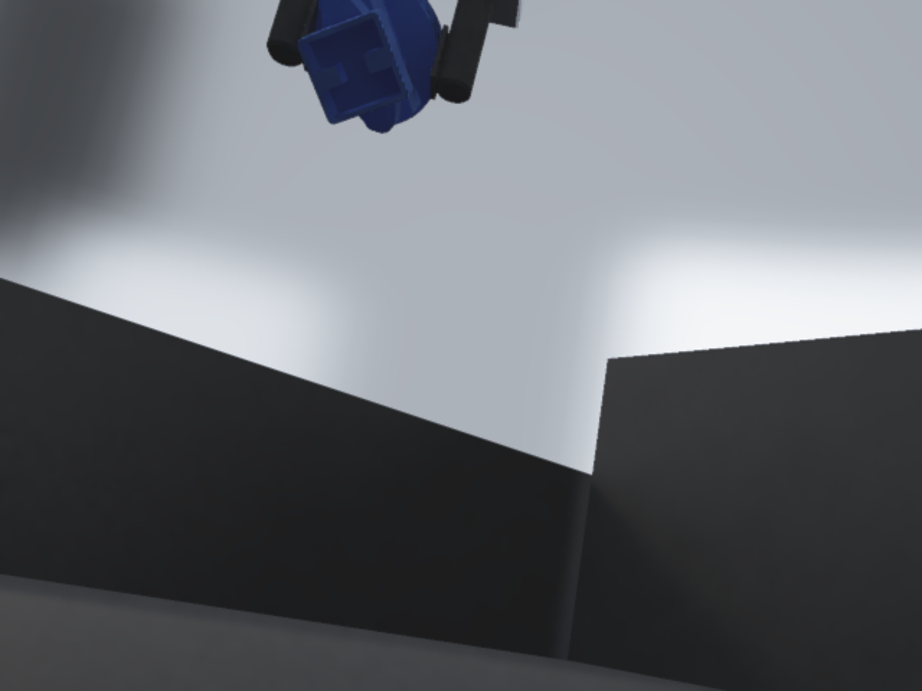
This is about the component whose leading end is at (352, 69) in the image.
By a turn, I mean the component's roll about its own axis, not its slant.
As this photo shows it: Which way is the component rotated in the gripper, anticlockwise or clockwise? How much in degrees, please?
31° anticlockwise
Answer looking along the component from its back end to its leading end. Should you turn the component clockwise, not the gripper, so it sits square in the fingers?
No
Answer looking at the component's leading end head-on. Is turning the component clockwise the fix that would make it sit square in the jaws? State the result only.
Yes
